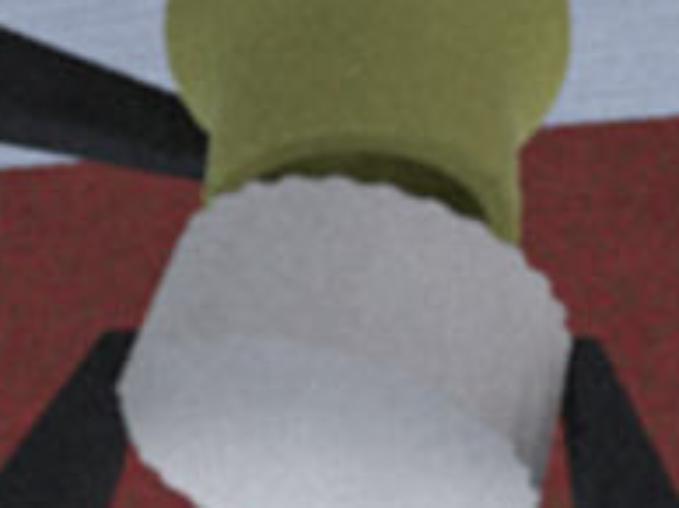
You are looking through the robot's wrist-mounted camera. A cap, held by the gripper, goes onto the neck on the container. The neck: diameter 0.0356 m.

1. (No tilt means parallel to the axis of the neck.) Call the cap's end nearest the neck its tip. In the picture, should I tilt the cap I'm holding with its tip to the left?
Yes
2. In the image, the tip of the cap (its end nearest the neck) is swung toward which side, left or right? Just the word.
right
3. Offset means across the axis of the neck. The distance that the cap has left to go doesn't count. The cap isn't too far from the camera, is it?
No, it isn't.
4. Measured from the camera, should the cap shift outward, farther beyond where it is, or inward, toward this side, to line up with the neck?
Outward
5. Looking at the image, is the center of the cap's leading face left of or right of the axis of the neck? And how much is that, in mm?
1 mm right
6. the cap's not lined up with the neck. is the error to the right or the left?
to the right
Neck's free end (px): x=360, y=237
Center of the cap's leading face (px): x=370, y=313
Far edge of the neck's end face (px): x=358, y=324
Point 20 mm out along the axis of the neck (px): x=354, y=390
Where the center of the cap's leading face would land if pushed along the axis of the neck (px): x=373, y=213
